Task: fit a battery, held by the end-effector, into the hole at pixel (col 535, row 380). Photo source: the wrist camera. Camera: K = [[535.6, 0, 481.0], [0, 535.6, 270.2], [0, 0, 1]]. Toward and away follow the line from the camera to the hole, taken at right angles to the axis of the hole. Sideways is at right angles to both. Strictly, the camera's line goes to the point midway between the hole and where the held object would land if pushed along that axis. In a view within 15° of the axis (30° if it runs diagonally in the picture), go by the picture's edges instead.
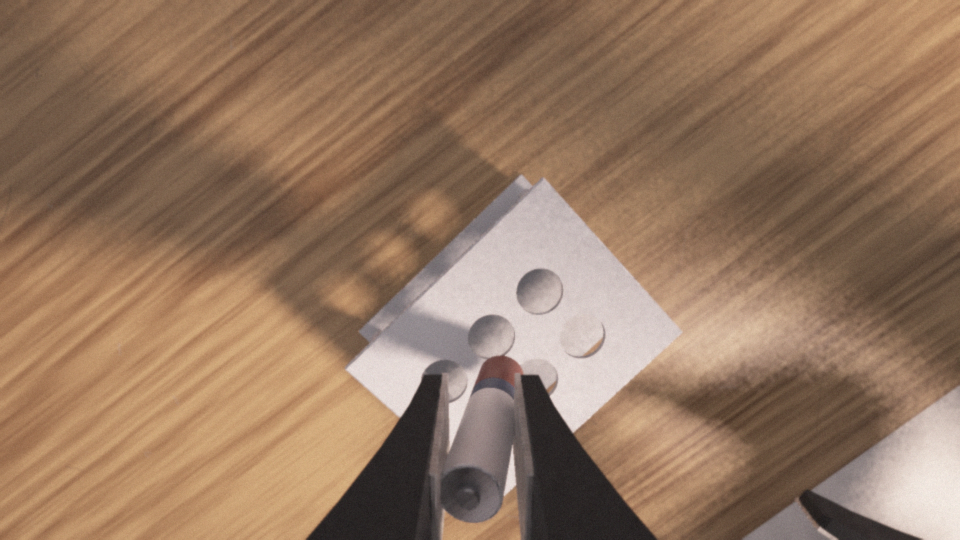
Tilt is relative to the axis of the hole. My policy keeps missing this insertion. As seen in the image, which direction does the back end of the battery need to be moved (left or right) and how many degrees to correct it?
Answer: Right, 14 degrees
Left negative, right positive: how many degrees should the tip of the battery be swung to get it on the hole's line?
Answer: -14°
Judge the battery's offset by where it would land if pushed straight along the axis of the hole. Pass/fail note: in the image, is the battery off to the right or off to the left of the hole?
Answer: Off to the left
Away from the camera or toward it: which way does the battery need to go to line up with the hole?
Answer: away
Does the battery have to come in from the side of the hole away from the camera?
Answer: No
